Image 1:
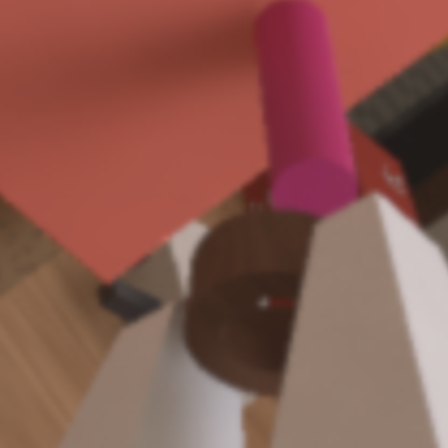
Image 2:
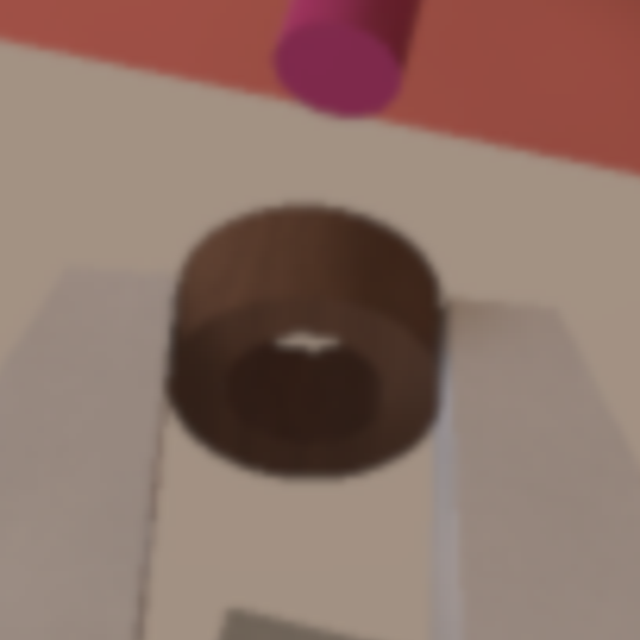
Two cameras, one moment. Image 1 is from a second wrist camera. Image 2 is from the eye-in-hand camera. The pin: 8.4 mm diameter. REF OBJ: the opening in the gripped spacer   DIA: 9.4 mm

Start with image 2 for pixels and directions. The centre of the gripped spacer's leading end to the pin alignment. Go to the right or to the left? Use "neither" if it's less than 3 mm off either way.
neither

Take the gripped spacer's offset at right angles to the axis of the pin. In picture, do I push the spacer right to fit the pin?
No

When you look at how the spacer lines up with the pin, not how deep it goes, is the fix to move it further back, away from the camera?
No

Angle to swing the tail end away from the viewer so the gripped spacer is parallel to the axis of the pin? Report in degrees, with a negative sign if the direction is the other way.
2.8
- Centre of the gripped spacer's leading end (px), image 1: [280, 270]
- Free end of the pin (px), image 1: [315, 194]
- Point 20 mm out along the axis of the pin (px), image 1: [337, 344]
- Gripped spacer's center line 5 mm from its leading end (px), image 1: [278, 315]
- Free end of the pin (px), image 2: [336, 71]
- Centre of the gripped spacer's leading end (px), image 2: [309, 294]
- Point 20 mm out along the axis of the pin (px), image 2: [266, 314]
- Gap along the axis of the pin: 13.7 mm
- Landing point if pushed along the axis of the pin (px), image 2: [353, 131]
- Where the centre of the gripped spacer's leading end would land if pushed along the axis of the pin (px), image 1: [269, 171]
